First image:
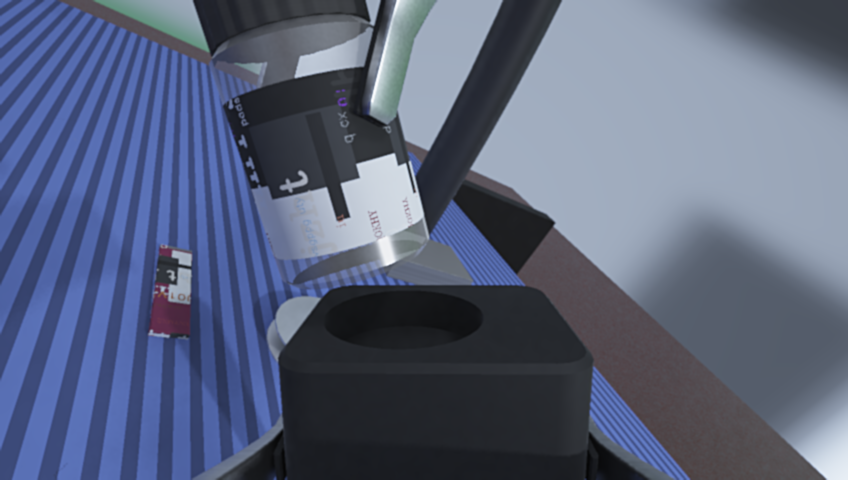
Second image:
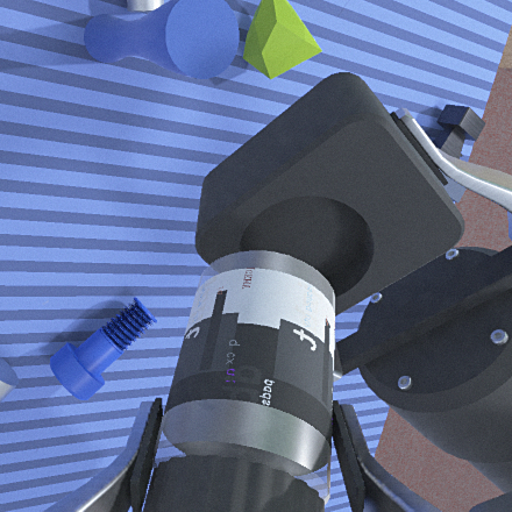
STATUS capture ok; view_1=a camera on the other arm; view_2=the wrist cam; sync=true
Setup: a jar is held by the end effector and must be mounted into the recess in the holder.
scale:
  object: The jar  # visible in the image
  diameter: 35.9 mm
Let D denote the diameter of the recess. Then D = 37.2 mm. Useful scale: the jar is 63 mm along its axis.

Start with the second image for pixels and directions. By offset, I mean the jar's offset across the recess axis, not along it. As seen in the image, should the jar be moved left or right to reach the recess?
Right
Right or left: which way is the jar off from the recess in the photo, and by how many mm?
Left, 12 mm
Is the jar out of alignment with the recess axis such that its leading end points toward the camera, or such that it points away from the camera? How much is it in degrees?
10° toward
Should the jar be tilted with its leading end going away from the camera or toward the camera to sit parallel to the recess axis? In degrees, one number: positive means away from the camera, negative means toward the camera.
10
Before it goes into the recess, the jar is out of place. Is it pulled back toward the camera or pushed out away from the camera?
Pushed out
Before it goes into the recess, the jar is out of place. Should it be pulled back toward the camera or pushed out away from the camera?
Pulled back
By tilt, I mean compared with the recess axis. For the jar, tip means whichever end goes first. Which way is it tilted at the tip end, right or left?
right
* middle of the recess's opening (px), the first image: [404, 314]
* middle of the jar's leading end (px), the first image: [358, 262]
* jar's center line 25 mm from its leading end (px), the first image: [328, 159]
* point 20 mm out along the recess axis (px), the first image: [402, 231]
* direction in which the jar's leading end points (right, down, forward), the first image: [0.24, 0.94, 0.23]
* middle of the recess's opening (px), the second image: [305, 254]
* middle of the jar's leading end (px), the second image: [266, 292]
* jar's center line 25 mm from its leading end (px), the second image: [253, 376]
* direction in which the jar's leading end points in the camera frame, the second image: [0.18, -0.70, 0.69]
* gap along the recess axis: 1.2 cm
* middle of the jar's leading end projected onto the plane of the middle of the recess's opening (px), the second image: [264, 265]
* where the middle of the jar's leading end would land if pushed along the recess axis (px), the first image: [360, 308]
